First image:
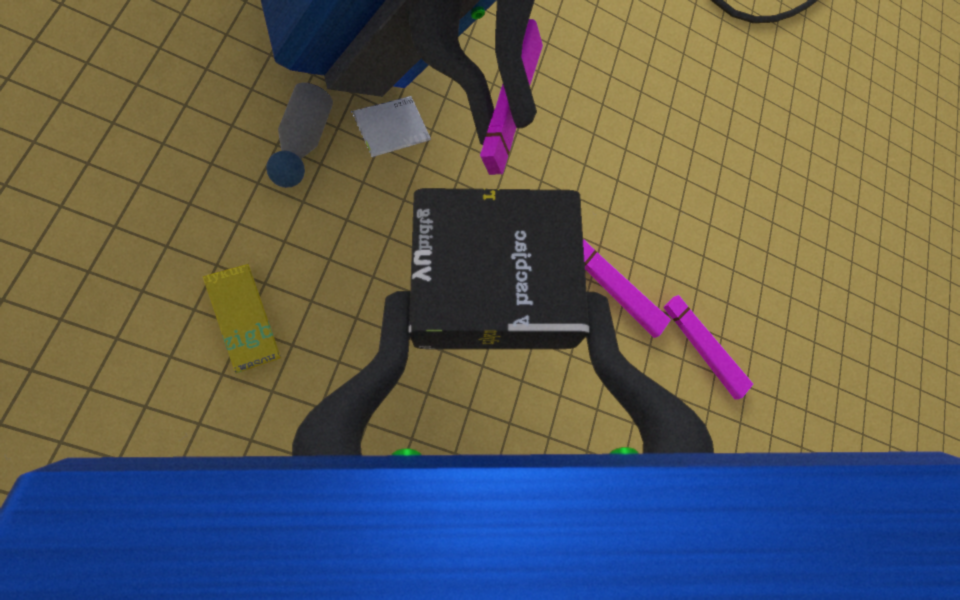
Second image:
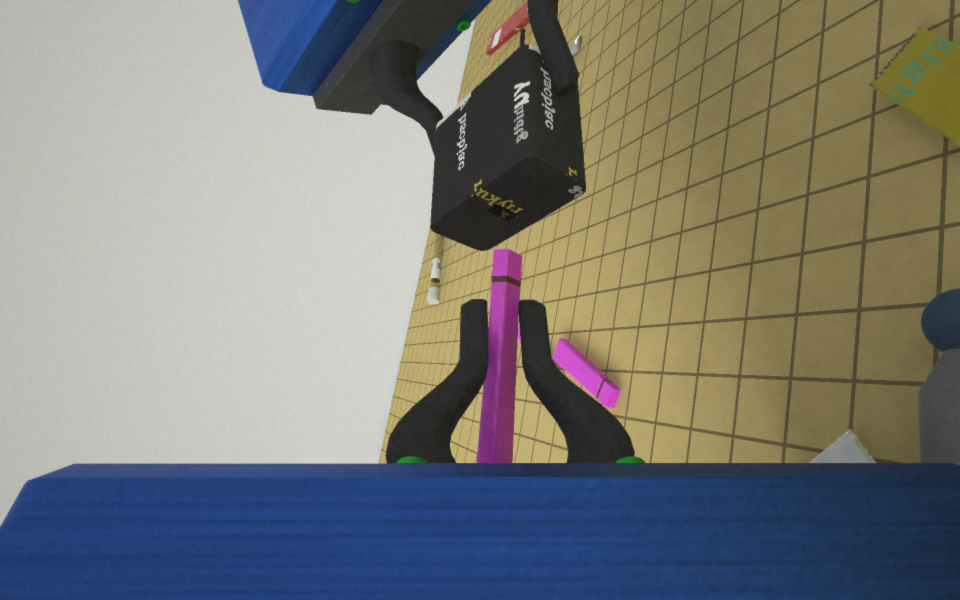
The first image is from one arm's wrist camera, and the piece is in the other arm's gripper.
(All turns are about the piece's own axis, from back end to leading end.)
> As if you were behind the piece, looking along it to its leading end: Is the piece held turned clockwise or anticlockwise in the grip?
anticlockwise
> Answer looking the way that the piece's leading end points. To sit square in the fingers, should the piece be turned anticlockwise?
no
